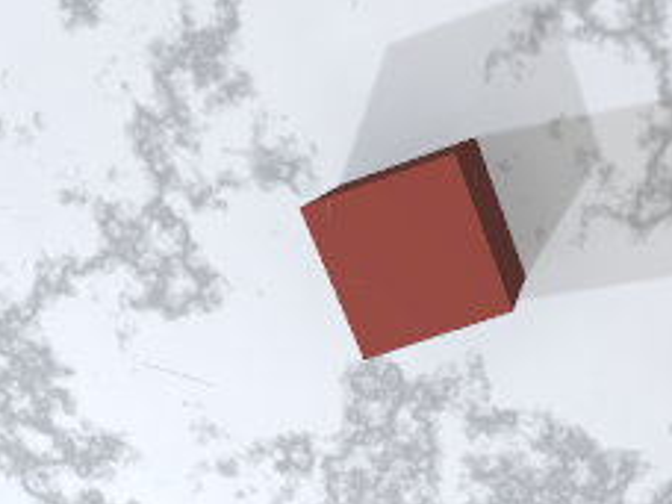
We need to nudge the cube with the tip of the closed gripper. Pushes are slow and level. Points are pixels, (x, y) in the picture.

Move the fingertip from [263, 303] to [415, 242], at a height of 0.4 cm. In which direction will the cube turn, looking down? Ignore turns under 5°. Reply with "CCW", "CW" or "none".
none
